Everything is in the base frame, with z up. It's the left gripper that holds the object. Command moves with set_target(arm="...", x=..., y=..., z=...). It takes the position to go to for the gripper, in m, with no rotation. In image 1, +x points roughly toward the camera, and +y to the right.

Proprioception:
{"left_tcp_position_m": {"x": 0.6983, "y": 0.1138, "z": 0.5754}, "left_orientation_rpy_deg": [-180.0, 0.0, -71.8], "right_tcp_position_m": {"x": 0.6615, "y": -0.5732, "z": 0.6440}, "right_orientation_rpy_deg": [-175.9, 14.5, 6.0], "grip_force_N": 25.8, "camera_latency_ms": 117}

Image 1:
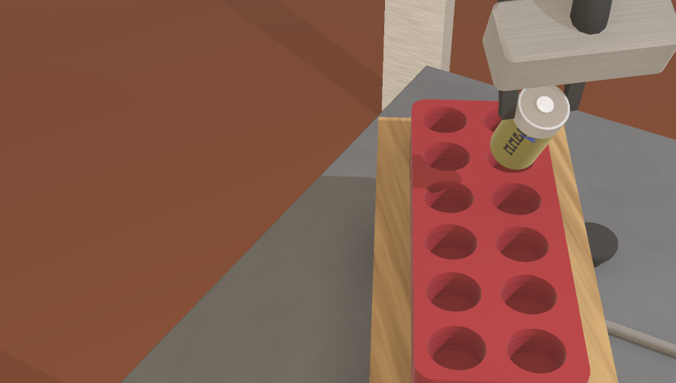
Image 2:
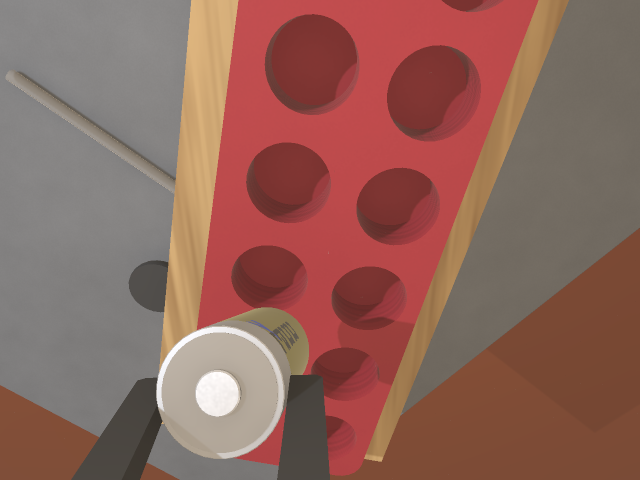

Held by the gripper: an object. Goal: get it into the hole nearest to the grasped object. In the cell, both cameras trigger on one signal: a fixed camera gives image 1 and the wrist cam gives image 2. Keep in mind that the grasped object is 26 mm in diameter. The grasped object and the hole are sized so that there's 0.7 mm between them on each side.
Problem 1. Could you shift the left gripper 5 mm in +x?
set_target(arm="left", x=0.7033, y=0.1138, z=0.5754)
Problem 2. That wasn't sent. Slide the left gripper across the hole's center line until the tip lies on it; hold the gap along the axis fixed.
set_target(arm="left", x=0.7043, y=0.1180, z=0.5754)
